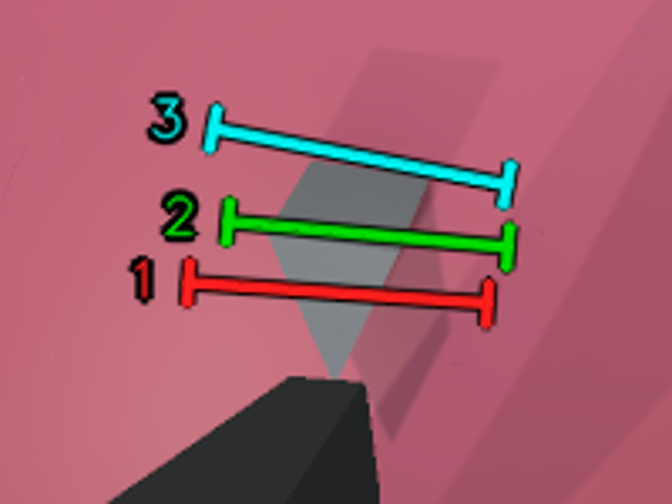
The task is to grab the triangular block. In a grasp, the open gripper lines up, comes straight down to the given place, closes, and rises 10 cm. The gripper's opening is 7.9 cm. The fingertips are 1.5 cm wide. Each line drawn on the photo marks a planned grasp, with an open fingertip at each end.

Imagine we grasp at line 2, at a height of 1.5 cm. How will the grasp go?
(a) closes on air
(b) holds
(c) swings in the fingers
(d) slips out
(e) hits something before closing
b
